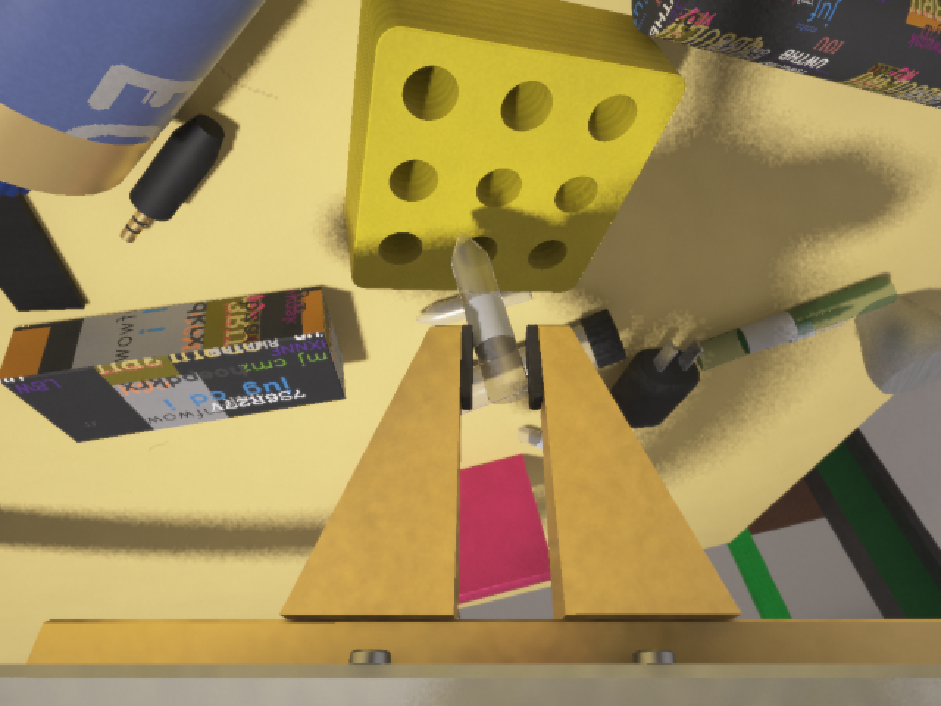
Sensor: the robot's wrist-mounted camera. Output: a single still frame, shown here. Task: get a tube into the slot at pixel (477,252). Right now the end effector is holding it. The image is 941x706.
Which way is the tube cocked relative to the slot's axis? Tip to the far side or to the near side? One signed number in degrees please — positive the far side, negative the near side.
-2.2
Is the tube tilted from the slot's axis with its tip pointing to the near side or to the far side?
Near side
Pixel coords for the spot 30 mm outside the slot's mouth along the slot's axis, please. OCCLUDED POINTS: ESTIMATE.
[505, 345]
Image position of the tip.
[462, 236]
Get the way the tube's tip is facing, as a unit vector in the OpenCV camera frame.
[-0.23, -0.82, 0.53]
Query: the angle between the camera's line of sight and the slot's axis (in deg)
46.1°
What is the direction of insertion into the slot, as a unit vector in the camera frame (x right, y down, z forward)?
[-0.21, -0.80, 0.56]
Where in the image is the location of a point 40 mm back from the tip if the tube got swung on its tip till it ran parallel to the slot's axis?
[504, 386]
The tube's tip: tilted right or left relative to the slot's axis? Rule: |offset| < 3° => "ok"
ok
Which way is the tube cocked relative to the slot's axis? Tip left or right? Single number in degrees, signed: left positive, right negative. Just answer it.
0.7
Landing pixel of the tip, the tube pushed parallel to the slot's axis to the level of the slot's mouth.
[454, 208]
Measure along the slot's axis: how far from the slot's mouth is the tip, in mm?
9.4 mm
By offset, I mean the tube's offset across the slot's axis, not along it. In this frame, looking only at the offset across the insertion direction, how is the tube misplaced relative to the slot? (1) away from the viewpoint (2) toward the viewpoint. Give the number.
2
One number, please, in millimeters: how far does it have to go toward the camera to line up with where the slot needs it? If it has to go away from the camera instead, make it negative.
-16.1 mm
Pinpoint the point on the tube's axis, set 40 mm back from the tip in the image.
[508, 389]
